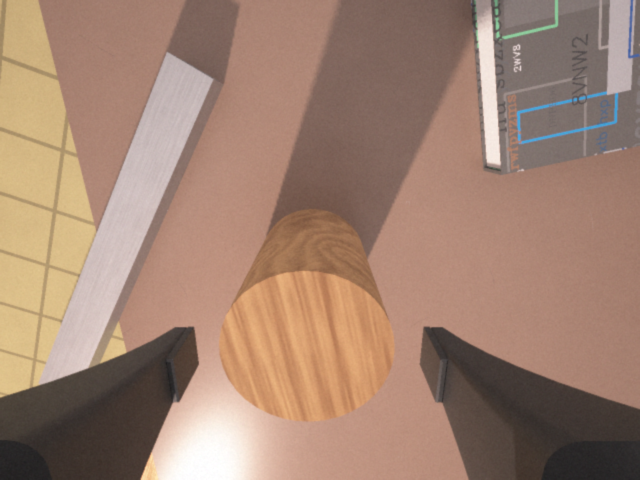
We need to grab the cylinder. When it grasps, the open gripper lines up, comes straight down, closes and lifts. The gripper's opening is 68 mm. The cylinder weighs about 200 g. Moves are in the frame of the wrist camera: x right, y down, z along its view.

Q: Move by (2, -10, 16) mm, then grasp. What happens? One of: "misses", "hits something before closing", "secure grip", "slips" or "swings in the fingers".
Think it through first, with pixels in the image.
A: Open fingertips: (220, 302) and (414, 302)
Their height above the table: 102 mm
Way in: clear.
Between the pads: nothing. They close 2 mm short of it.
Answer: misses

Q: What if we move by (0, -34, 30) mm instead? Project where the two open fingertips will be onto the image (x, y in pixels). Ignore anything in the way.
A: (224, 234) and (398, 234)

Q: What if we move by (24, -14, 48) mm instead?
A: (290, 280) and (444, 280)

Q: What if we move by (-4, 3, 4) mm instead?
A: (188, 351) and (404, 351)

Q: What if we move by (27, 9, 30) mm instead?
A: (293, 343) and (467, 343)
